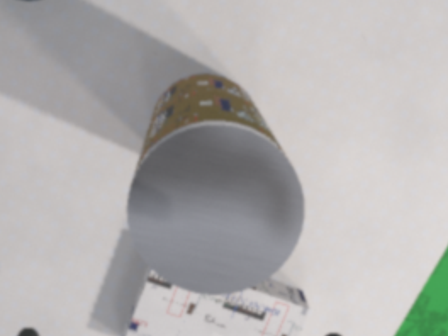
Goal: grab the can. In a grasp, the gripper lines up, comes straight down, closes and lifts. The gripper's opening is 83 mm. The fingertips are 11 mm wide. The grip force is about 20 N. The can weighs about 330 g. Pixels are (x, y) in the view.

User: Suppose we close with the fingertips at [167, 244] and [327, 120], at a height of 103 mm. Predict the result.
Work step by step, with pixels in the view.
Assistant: Way in: a finger hits the can at [167, 276].
Answer: A finger hits the can on the way in.
